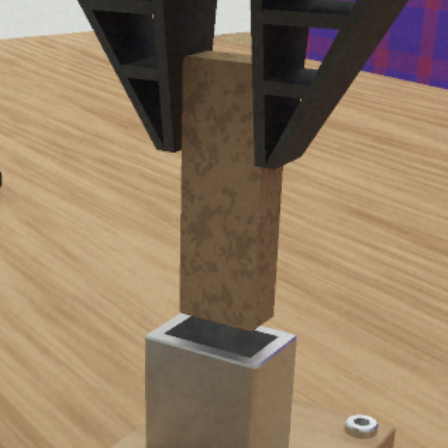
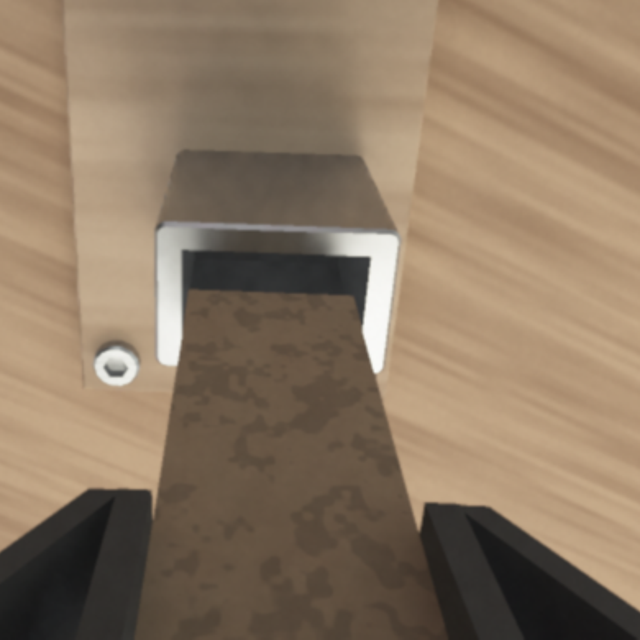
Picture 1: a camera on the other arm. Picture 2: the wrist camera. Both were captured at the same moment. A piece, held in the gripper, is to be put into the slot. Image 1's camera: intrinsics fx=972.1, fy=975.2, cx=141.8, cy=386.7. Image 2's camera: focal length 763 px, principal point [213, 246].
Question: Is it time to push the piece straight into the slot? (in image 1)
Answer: Yes. It's lined up and straight, so slide it straight in.
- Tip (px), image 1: [226, 316]
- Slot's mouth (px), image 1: [220, 335]
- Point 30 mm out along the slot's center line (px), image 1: [226, 178]
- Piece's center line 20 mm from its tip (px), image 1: [230, 212]
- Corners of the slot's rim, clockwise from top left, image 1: [162, 333], [194, 314], [279, 336], [250, 358]
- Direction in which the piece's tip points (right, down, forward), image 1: [0.00, 0.89, 0.46]
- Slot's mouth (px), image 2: [273, 302]
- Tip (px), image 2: [268, 327]
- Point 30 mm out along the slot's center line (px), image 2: [287, 512]
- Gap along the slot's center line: 4 mm
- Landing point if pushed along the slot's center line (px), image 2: [267, 309]
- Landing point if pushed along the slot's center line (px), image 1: [225, 334]
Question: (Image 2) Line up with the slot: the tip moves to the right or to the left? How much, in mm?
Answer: 1 mm right
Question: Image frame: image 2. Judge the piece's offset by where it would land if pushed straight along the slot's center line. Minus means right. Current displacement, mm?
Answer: 1 mm
